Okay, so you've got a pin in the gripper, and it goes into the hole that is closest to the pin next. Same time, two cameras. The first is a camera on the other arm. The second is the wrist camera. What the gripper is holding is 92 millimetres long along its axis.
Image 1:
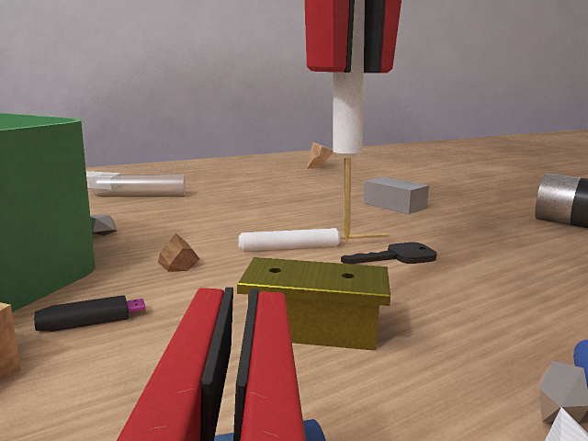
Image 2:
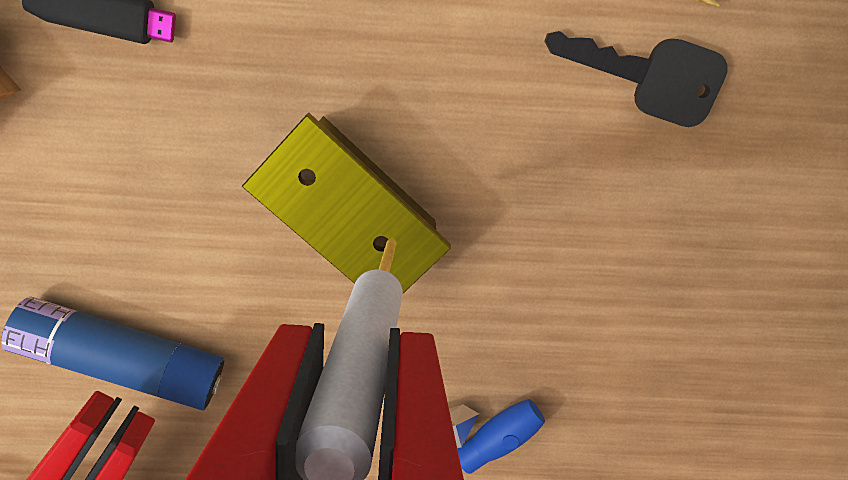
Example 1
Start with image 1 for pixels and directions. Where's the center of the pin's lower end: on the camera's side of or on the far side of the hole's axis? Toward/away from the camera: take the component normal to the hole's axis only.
Far side
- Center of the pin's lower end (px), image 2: (392, 238)
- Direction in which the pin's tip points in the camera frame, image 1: [0.02, 0.95, 0.31]
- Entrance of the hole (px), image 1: (347, 275)
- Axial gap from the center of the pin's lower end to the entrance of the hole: 11.3 mm
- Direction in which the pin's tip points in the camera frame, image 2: [0.04, -0.33, 0.94]
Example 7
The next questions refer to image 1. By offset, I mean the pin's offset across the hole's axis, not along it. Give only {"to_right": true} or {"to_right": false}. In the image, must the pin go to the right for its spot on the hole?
{"to_right": true}
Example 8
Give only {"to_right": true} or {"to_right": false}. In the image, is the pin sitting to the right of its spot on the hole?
{"to_right": false}
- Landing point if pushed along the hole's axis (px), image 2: (394, 225)
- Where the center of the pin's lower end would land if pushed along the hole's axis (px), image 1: (345, 269)
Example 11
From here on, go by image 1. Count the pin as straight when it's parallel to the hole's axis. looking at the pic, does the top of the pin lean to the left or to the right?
left
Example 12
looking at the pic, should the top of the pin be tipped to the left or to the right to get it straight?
right
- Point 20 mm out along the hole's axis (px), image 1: (350, 225)
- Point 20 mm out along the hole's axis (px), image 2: (377, 270)
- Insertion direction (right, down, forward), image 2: [-0.01, -0.34, 0.94]
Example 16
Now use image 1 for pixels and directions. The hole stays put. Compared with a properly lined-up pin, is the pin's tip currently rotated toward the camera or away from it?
The tip is rotated 2° away from the camera.
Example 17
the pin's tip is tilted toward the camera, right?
no
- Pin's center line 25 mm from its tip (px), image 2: (383, 274)
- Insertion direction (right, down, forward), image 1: [-0.02, 0.96, 0.28]
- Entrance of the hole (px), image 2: (381, 243)
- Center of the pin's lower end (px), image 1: (346, 241)
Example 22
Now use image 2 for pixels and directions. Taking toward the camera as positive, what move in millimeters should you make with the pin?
-6.1 mm
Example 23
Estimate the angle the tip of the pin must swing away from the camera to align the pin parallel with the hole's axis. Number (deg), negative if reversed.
0
